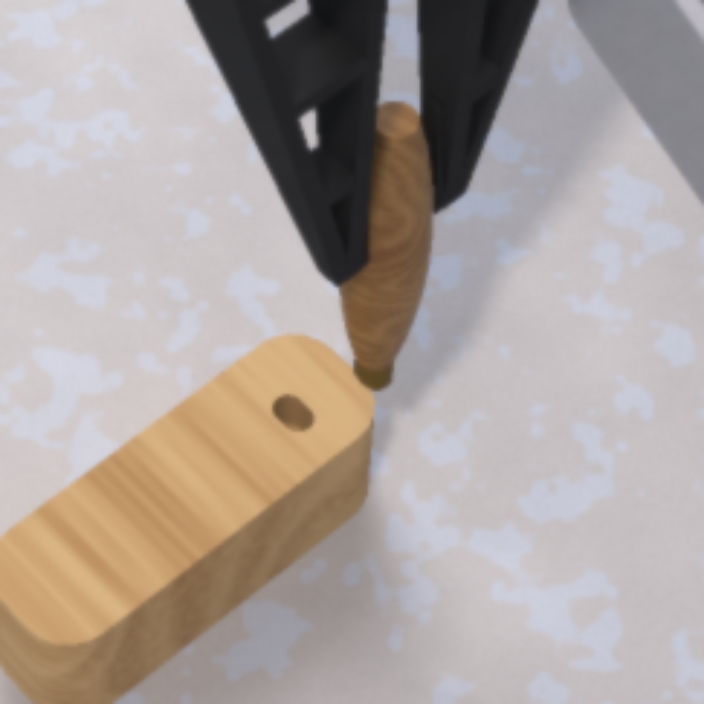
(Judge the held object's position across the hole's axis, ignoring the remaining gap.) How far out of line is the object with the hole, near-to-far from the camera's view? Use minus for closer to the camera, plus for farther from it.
+3.0 mm
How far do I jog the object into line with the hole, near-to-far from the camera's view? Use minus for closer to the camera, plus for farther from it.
-3.0 mm
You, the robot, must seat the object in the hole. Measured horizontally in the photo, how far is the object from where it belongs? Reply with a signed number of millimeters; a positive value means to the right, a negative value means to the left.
+12.1 mm
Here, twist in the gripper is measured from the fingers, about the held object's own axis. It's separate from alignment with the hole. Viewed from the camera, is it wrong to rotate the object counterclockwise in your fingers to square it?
Yes
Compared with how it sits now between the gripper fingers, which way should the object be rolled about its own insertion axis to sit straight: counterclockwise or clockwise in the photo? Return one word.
clockwise
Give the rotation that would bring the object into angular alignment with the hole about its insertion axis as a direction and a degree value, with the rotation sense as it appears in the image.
clockwise 14 deg
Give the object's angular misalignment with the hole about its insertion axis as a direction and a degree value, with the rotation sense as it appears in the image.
anticlockwise 14 deg
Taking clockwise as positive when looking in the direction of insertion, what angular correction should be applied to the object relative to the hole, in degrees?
14°
